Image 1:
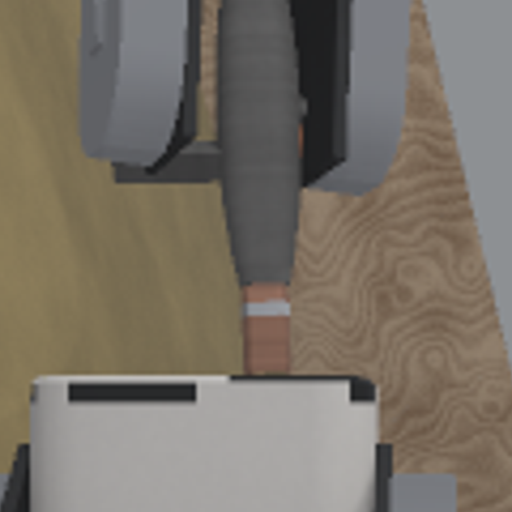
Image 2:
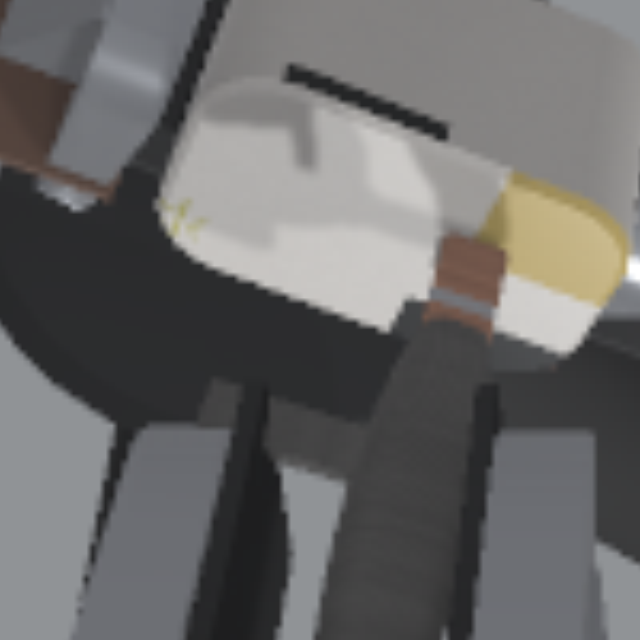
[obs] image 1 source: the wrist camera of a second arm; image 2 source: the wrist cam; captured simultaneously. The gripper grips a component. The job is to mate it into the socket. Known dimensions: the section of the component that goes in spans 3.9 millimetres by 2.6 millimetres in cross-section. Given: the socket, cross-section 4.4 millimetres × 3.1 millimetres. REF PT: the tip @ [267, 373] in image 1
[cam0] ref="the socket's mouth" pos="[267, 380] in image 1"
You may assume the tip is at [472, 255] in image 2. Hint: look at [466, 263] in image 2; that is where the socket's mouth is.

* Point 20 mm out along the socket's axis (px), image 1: [267, 131]
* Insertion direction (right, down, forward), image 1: [0.00, 1.00, -0.03]
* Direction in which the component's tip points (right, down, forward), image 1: [0.04, 1.00, -0.02]
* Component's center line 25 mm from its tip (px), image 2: [389, 593]
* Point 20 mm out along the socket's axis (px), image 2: [415, 527]
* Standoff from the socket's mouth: 0.7 mm
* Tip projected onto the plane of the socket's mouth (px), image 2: [474, 247]
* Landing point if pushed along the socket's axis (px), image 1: [267, 381]

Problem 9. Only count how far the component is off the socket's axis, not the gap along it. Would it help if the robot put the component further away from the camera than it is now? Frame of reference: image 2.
Yes

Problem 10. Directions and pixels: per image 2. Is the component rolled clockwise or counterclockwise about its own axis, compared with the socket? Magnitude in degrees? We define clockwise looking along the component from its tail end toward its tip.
Can't tell exactly from this view: probably between 16 degrees clockwise and 16 degrees counterclockwise. A closer look or another angle would help.

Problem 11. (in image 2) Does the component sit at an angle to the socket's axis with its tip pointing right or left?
Right

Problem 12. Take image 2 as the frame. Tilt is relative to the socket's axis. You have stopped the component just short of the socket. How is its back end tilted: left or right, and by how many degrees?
Left, 2°

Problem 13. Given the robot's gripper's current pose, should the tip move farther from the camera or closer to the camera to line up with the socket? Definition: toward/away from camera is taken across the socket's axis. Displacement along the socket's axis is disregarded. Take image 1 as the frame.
Closer

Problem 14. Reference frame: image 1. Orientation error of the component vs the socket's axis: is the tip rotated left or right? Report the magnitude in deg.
Right, 2 degrees
